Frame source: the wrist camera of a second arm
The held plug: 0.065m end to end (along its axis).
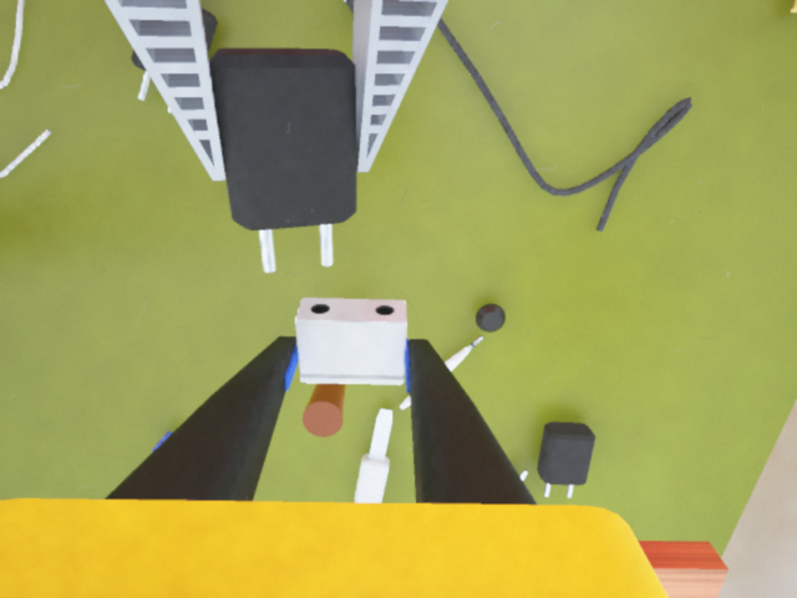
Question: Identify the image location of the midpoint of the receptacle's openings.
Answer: [352, 309]
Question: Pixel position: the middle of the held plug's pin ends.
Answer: [299, 267]
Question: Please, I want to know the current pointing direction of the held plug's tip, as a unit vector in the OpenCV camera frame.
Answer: [-0.03, 0.85, 0.52]
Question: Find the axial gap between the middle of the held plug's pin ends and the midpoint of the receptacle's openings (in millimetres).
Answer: 1 mm
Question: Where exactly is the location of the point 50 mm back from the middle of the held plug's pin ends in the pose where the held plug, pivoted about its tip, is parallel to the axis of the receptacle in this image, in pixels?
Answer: [286, 109]
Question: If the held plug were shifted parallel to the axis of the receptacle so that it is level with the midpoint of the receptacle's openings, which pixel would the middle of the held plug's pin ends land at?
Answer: [299, 269]
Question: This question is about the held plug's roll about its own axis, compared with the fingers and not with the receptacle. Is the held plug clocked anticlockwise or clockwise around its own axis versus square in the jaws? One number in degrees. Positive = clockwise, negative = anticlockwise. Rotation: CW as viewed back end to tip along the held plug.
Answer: 0
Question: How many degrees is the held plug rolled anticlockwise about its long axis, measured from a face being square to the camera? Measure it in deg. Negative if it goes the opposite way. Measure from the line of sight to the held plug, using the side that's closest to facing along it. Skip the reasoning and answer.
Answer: 6
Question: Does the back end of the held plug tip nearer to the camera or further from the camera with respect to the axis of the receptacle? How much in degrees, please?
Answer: 0°
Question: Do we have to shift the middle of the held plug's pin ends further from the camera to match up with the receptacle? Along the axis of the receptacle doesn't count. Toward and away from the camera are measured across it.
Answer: no
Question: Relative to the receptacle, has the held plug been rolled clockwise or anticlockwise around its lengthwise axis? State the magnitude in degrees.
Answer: anticlockwise, 17°
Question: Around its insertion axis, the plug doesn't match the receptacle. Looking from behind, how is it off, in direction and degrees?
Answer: Counter-clockwise by 17°
